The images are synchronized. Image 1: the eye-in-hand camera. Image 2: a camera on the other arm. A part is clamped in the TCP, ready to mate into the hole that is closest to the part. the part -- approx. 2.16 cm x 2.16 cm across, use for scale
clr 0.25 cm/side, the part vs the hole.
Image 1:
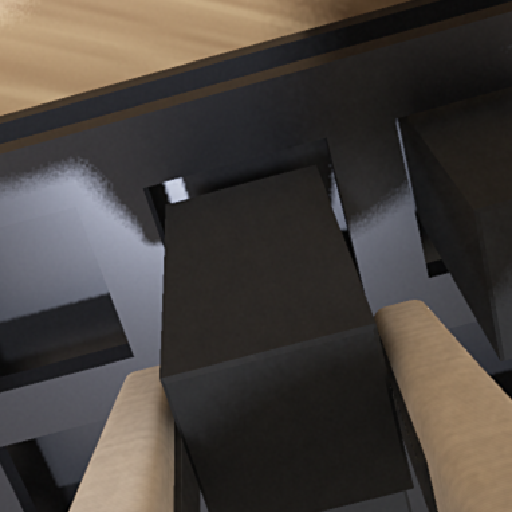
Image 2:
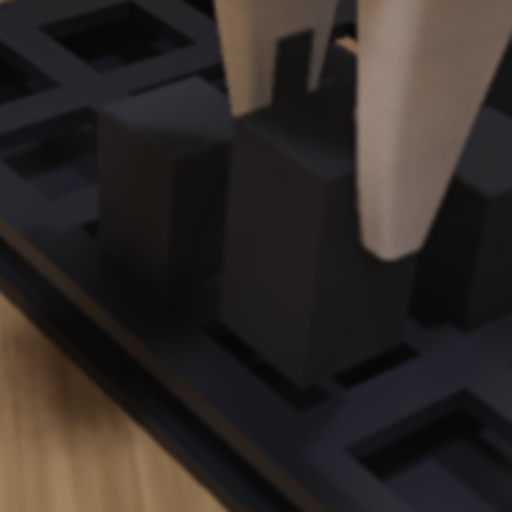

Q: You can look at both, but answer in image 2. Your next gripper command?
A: It's lined up and straight, so push it straight in.
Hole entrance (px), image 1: [258, 243]
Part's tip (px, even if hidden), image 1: [259, 248]
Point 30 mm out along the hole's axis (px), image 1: [281, 372]
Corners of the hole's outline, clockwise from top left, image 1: [142, 188], [326, 137], [365, 295], [196, 340]
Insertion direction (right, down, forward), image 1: [-0.07, -0.38, 0.92]
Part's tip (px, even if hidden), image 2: [309, 333]
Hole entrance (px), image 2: [308, 340]
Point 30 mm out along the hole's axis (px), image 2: [327, 187]
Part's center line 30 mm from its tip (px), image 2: [328, 178]
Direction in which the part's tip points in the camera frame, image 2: [-0.02, 0.79, 0.61]
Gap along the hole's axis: 1.6 mm
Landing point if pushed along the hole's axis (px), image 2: [308, 340]
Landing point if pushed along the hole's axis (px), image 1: [258, 243]
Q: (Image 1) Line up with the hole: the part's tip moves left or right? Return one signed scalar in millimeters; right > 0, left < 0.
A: 0.0
